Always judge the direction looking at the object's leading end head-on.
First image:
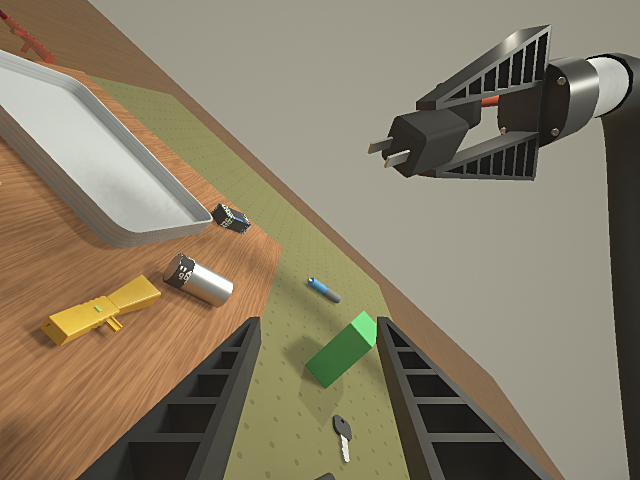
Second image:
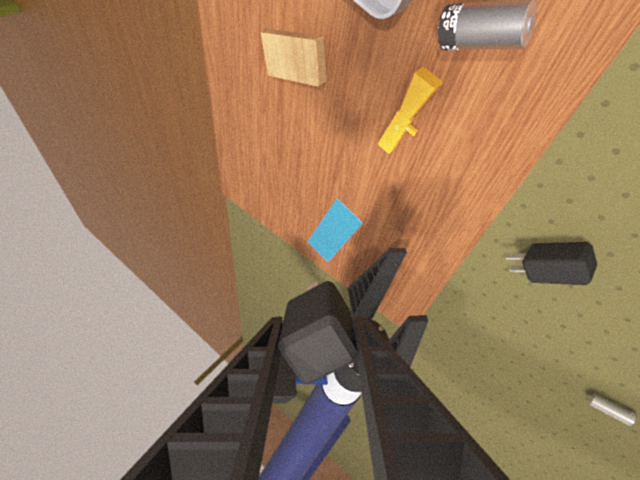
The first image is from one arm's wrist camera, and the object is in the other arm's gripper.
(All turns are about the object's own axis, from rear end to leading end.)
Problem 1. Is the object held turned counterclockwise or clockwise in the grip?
clockwise
